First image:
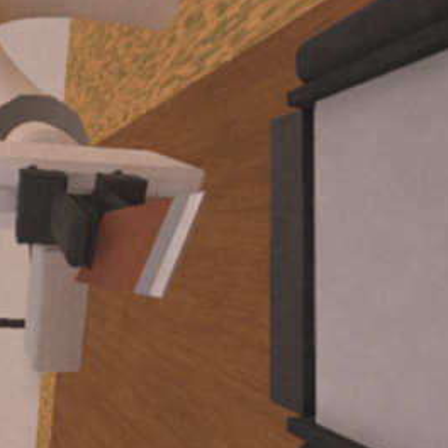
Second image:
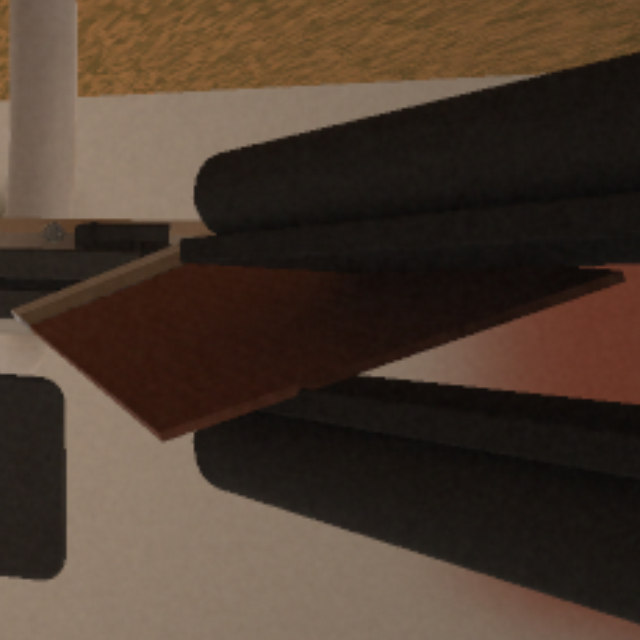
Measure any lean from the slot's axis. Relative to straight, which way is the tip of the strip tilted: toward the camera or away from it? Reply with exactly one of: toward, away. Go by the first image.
away
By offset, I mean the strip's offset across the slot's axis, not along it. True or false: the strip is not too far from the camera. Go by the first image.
False
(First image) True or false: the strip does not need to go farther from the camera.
True
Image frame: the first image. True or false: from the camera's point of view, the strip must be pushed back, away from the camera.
False
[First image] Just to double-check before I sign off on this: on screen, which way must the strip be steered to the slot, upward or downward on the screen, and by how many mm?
Downward, 2.5 mm
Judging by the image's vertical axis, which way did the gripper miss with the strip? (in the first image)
Up
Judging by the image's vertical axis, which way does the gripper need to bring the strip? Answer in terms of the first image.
Down
